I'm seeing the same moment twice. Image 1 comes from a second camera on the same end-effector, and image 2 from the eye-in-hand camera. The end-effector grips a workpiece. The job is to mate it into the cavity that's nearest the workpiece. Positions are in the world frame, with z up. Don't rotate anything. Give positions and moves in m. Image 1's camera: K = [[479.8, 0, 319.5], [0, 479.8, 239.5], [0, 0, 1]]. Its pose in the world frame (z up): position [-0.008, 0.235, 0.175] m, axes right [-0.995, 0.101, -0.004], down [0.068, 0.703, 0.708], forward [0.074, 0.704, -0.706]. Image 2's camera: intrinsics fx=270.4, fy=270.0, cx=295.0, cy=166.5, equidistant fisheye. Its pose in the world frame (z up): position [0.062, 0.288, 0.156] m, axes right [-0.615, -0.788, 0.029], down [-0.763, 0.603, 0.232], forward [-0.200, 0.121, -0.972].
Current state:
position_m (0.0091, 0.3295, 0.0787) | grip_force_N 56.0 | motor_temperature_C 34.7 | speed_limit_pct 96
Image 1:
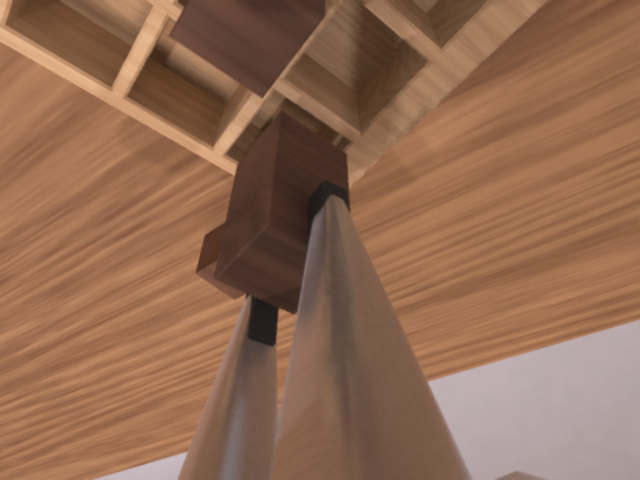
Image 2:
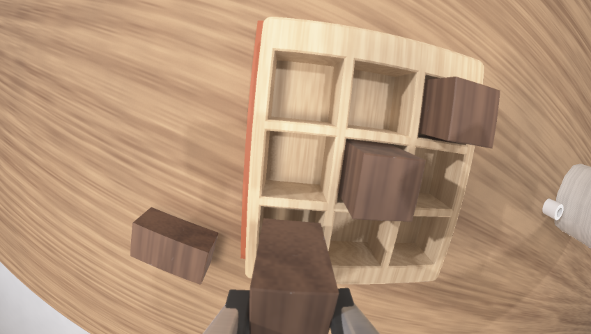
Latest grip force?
56.0 N
